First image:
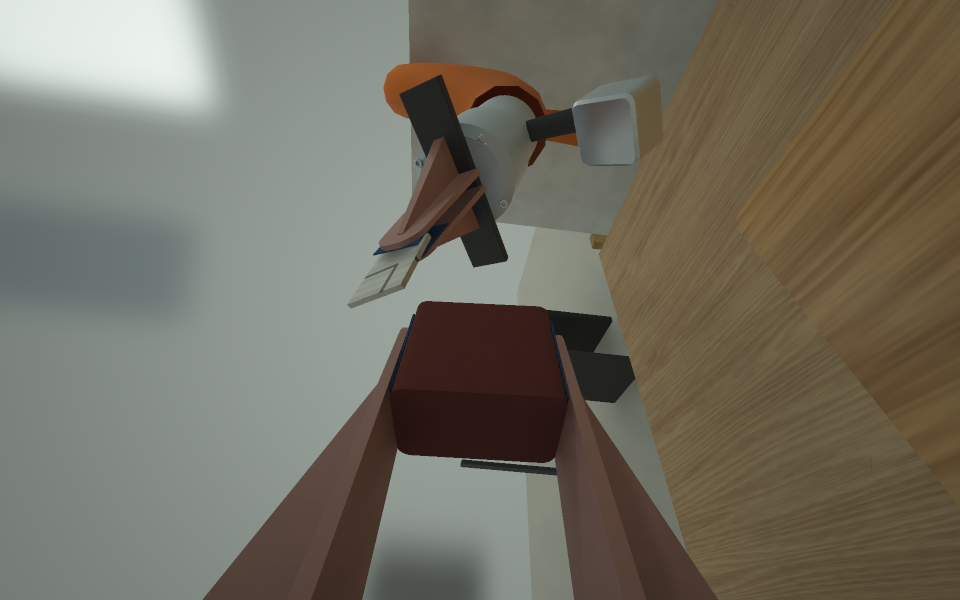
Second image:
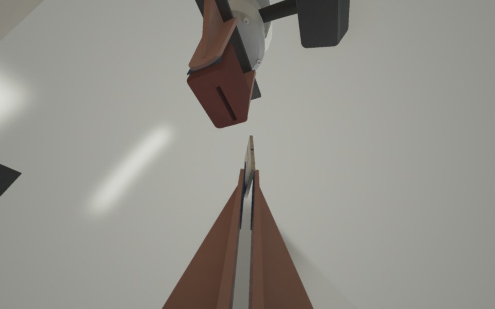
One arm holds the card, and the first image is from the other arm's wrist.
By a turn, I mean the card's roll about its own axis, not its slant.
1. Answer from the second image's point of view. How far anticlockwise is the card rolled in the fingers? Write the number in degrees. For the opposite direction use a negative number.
-7

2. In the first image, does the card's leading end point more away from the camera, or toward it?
Toward

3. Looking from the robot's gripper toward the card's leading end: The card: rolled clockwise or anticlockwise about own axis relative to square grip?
Clockwise

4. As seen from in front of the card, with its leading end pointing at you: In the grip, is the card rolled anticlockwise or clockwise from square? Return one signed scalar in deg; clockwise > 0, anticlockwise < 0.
-7
